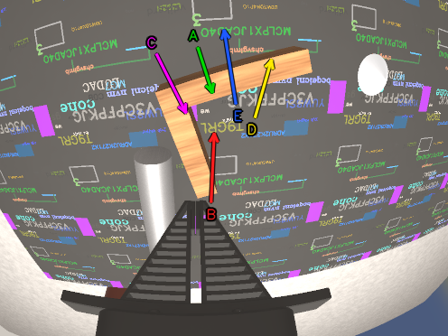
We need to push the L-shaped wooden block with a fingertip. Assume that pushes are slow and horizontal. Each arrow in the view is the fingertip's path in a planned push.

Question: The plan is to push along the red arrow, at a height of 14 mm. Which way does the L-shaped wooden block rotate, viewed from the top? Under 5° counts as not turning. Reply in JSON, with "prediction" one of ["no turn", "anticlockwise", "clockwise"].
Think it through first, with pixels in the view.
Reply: The push goes from [211, 201] to [214, 133].
In the view, it goes mostly up.
The center of mass is at [215, 108].
The push's line passes through the center of mass.
Pushing up, through the center of mass, slides it with almost no turn.
Answer: {"prediction": "no turn"}
